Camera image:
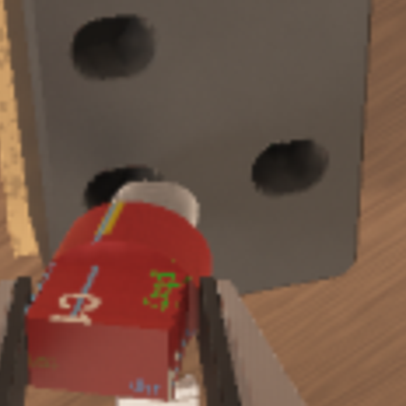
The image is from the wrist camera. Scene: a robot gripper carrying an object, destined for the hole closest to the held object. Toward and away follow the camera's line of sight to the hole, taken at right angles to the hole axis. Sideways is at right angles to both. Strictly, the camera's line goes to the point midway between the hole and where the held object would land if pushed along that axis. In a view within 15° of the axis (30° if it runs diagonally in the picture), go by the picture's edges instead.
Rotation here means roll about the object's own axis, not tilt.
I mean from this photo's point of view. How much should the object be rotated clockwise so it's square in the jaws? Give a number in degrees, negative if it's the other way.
1
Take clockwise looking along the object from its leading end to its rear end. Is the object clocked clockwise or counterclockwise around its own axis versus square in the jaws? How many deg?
clockwise, 1°
